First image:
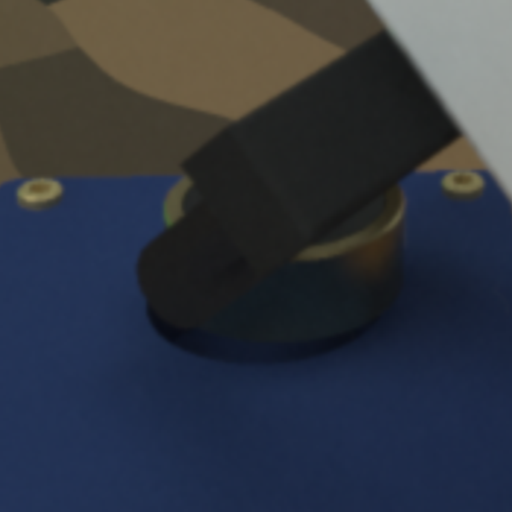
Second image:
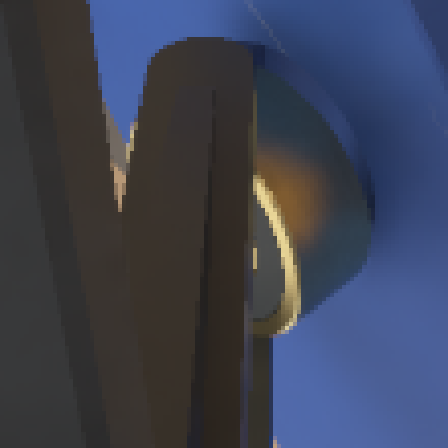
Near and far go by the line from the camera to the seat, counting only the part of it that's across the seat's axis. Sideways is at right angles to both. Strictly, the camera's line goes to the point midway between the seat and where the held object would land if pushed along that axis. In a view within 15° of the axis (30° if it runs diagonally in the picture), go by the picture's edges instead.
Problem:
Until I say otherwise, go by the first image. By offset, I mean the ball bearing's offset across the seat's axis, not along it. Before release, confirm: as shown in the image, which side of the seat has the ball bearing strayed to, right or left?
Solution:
Right
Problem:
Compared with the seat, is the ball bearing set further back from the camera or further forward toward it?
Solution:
Further forward
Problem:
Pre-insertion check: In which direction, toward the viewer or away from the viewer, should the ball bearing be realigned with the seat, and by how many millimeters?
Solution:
Away from the viewer, 1.3 mm
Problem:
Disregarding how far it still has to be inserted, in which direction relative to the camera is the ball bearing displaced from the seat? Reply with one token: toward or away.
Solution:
toward
